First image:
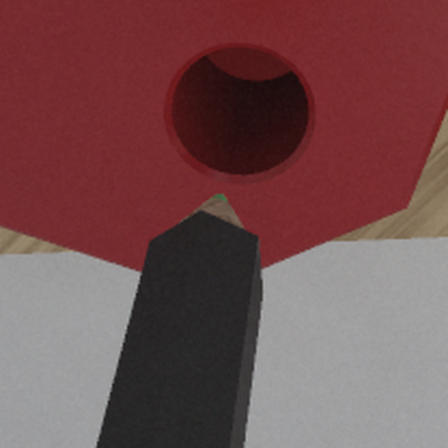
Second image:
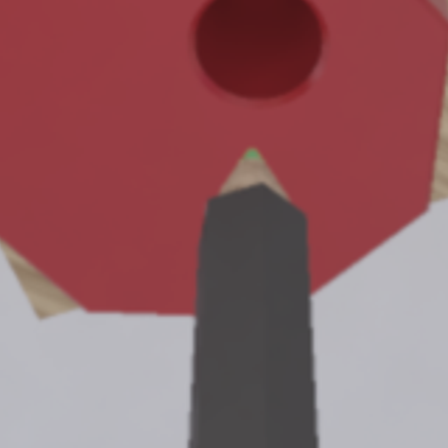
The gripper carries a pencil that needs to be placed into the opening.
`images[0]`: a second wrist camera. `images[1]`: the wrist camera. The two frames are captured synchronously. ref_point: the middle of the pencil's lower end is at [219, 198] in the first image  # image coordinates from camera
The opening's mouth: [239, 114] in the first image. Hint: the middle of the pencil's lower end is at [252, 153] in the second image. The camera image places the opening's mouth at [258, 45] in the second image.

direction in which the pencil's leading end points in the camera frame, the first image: [0.14, -0.42, 0.90]
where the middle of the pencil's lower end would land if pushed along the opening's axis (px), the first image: [236, 107]
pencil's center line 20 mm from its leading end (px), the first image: [200, 297]
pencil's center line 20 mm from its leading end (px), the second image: [252, 264]
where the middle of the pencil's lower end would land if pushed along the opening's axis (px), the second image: [252, 49]
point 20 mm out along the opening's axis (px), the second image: [259, 133]
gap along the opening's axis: 23.3 mm

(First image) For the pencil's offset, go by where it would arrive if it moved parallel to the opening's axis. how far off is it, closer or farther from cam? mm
closer, 0.8 mm

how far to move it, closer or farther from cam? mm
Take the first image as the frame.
farther, 0.8 mm

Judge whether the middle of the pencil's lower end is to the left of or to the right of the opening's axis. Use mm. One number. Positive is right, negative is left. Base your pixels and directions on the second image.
-0.7
